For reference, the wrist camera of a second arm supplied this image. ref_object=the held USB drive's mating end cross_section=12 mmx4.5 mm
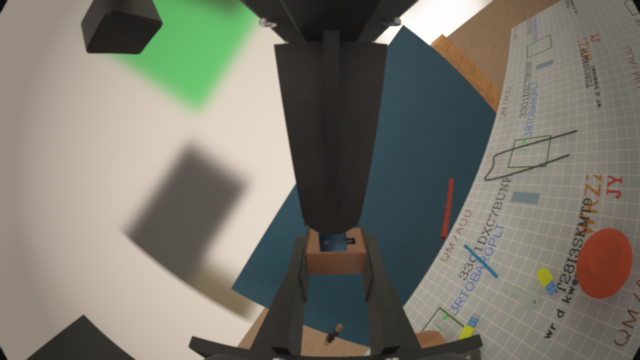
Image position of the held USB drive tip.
(333, 248)

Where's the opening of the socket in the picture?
(342, 241)

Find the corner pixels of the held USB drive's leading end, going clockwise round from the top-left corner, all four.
(320, 245), (346, 244), (346, 251), (319, 252)

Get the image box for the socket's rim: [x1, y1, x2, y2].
[329, 237, 355, 245]

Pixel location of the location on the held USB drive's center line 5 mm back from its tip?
(332, 240)

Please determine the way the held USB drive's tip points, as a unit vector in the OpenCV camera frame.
[0.08, 0.91, 0.41]

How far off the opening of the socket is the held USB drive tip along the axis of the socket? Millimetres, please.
1.8 mm

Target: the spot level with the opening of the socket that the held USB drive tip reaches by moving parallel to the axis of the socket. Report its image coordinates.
(333, 251)

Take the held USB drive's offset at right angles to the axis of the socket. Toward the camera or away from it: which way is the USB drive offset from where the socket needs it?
Toward

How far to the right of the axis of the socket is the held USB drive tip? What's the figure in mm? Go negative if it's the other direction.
-4.3

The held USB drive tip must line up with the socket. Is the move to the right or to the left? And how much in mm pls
right, 4.3 mm

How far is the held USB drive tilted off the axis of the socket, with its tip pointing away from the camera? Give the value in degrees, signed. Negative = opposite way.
1

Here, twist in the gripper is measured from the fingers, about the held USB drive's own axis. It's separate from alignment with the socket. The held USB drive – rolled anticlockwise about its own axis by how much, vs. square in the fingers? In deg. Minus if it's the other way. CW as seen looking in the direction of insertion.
0
